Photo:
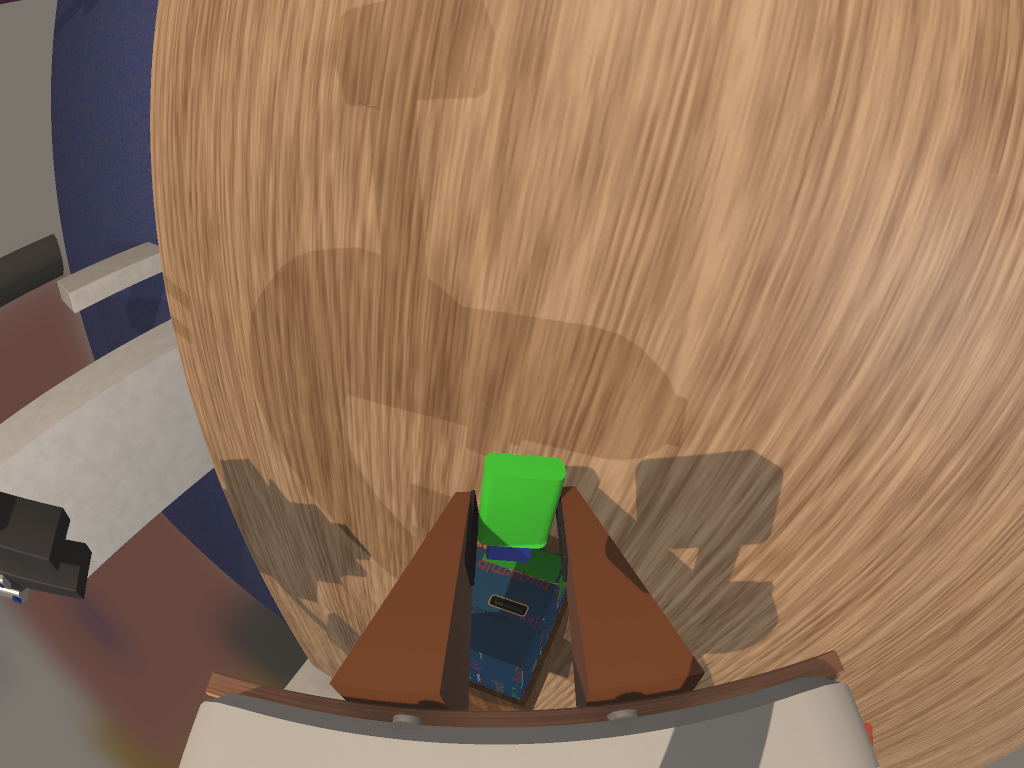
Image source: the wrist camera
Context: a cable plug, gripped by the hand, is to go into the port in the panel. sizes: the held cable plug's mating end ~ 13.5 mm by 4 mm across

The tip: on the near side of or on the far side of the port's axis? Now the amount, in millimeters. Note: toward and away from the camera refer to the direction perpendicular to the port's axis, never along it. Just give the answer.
0.0 mm

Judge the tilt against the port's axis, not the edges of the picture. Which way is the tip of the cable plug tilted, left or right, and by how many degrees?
Left, 6 degrees

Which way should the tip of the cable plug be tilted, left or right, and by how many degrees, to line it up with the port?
Right, 6 degrees

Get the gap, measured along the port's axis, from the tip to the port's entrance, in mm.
30.8 mm

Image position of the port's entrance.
(508, 605)

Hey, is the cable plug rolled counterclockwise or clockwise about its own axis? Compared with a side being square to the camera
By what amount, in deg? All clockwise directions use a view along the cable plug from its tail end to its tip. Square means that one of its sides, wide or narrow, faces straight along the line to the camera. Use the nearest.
Counterclockwise, 9°

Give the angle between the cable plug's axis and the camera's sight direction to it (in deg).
35°

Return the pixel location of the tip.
(507, 556)

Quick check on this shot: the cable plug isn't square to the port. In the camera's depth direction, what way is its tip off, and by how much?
Away from the camera, 3°

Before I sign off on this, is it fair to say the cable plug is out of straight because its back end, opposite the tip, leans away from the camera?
No

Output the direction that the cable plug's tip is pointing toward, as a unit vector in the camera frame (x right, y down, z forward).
[-0.12, 0.83, 0.55]

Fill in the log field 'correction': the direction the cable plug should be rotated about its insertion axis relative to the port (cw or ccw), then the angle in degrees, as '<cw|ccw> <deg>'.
cw 23
